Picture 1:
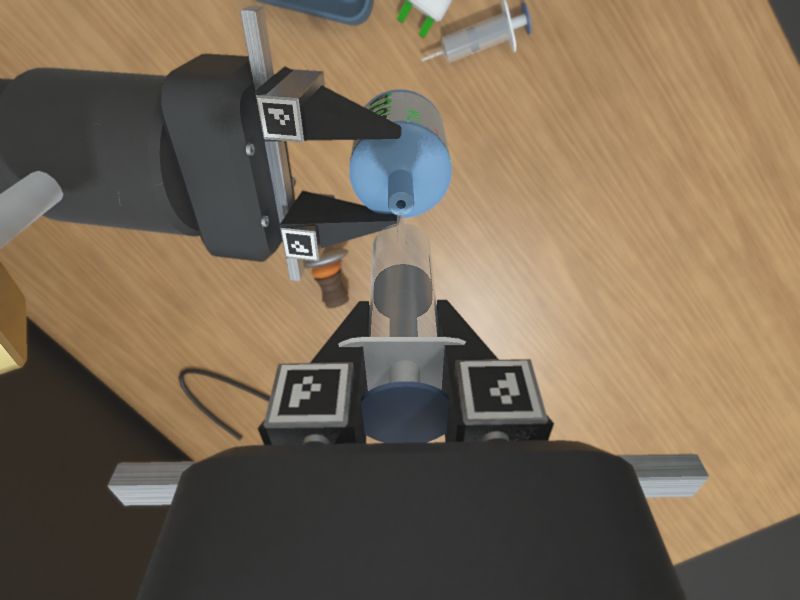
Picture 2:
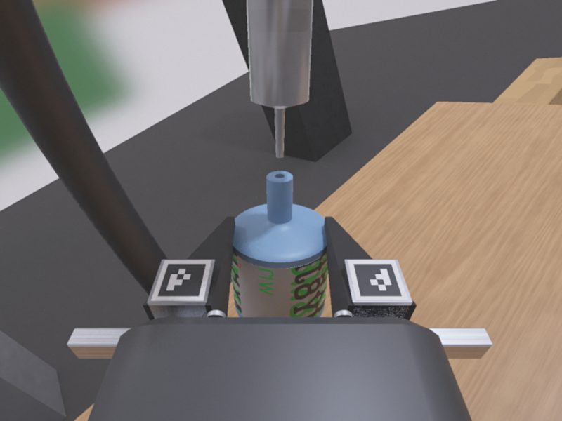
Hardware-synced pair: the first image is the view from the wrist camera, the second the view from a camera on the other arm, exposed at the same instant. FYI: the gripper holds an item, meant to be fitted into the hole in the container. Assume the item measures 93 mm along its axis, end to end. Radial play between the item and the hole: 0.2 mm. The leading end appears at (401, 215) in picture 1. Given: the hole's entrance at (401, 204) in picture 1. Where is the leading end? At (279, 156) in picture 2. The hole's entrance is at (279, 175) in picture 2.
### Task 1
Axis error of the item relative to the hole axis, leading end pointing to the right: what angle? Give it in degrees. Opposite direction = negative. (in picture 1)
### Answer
0
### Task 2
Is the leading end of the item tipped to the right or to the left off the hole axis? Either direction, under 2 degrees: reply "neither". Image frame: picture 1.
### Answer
neither
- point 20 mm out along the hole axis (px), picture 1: (401, 231)
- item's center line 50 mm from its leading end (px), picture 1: (402, 300)
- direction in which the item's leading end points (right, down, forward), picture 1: [-0.01, -0.67, 0.75]
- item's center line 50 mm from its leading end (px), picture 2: (279, 7)
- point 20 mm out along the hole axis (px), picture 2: (279, 127)
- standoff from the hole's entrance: 8.4 mm
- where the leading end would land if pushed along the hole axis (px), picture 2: (279, 175)
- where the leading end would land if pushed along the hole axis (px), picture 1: (401, 204)
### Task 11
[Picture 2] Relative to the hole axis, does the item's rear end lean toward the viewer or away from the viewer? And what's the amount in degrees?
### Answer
0 degrees
